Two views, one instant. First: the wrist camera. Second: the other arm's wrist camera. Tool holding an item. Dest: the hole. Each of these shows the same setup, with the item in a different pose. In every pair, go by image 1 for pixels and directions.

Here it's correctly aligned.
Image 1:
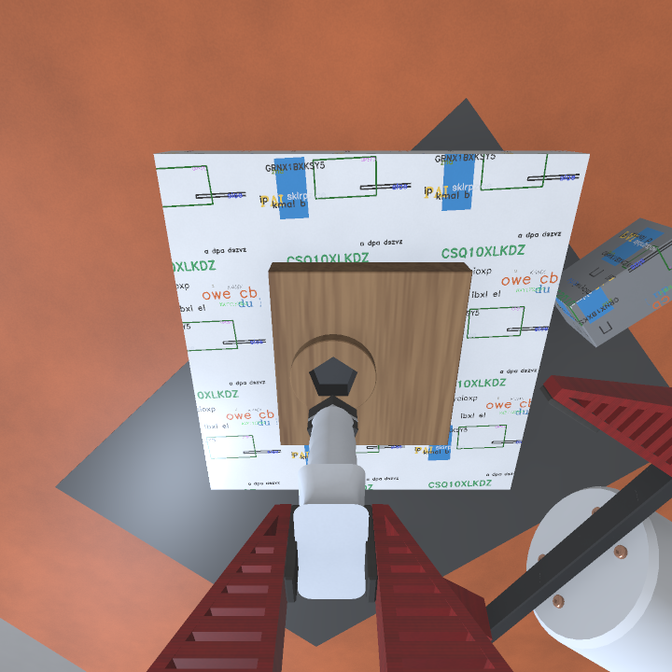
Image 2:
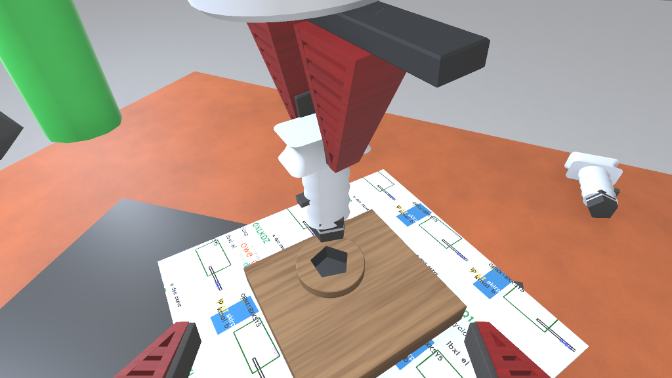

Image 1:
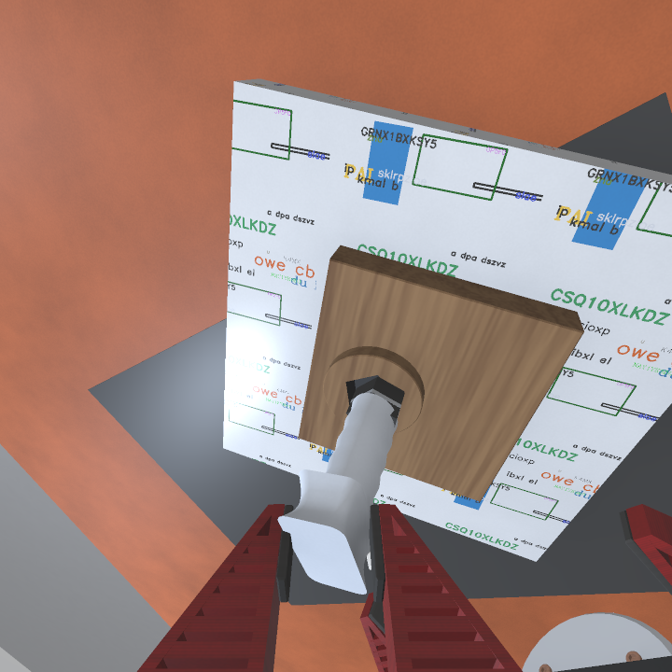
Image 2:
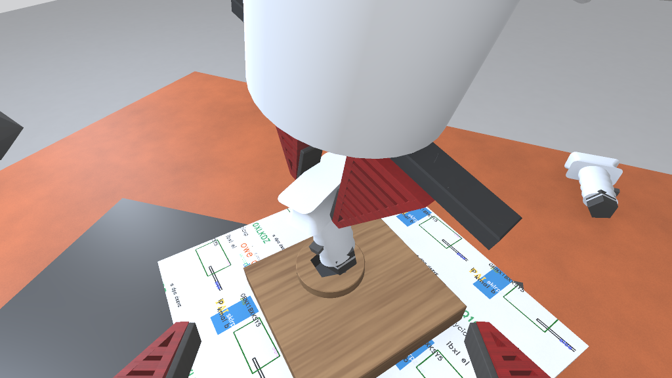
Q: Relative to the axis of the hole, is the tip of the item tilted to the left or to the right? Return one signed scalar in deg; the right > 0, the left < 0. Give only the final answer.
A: 2
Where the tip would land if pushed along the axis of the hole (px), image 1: (382, 392)

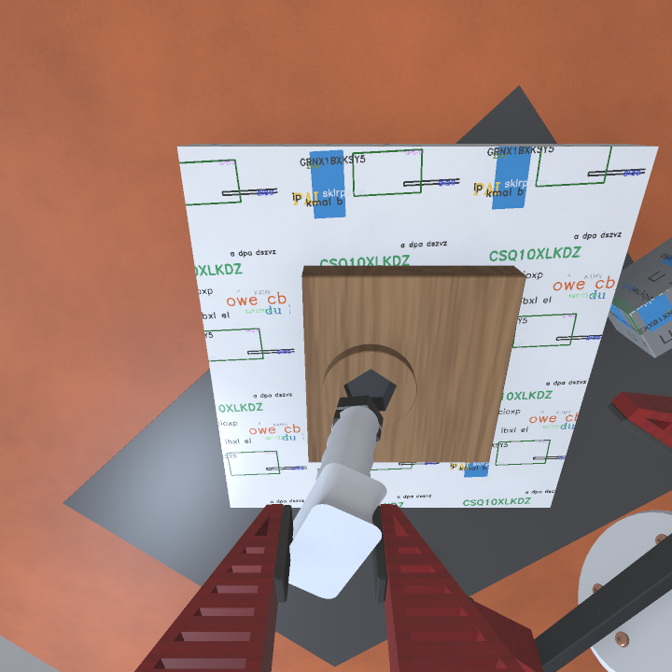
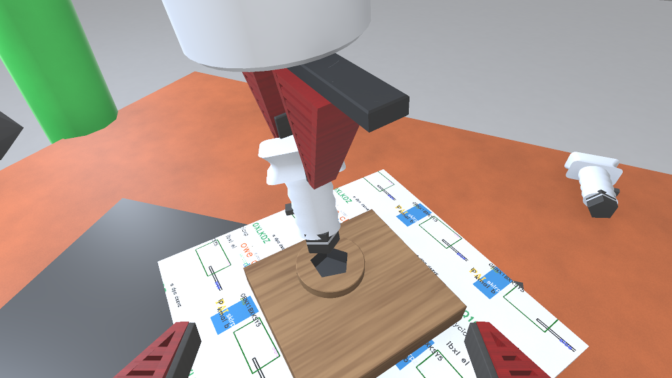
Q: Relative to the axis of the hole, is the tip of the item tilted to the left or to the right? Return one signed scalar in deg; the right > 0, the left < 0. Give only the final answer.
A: 11
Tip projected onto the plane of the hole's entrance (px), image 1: (357, 395)

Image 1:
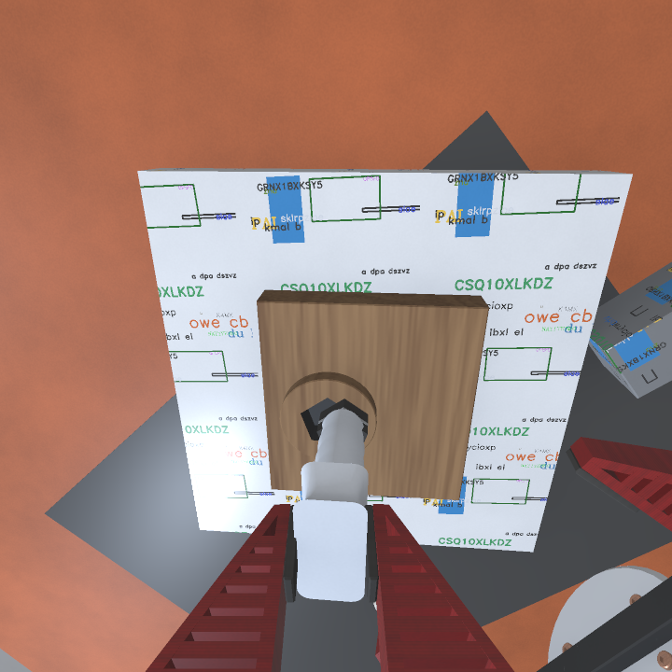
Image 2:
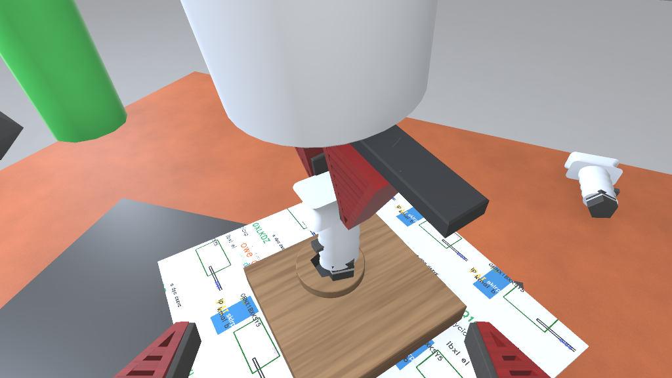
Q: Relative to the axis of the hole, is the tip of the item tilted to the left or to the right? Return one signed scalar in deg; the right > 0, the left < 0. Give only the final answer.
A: 0
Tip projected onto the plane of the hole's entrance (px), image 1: (344, 418)

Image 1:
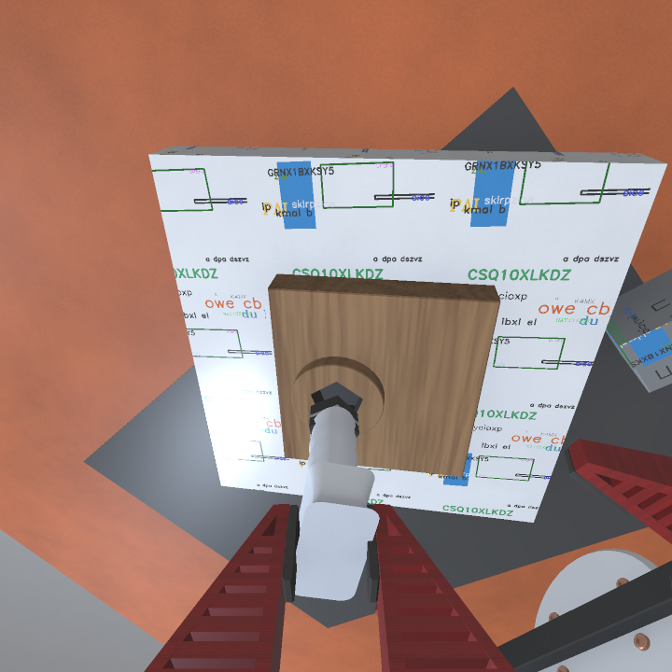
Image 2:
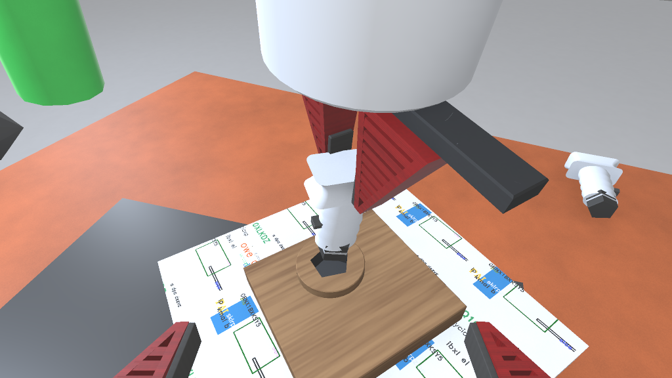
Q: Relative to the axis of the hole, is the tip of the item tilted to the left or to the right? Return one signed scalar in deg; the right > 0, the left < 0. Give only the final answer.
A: -7
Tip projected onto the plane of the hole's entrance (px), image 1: (336, 399)

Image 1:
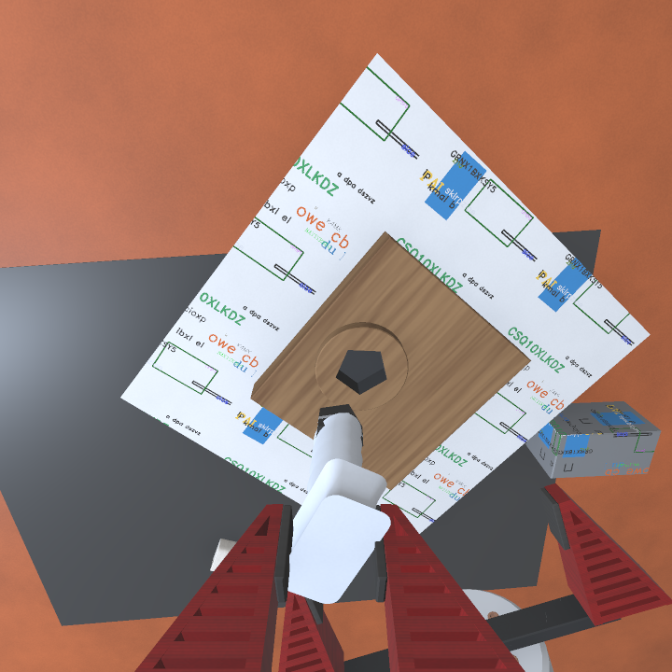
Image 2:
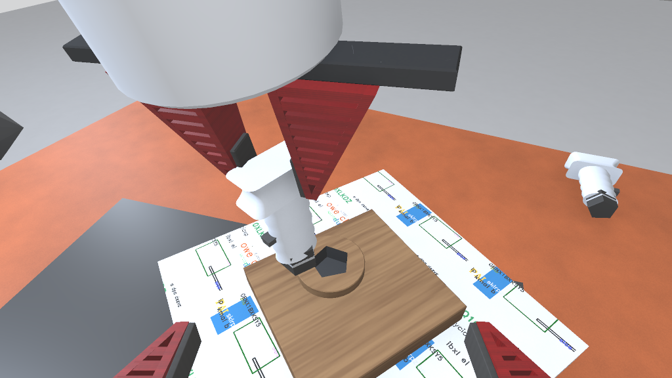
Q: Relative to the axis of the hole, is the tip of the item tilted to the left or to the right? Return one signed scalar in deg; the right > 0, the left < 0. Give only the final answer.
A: 5
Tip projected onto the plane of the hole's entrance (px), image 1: (336, 402)
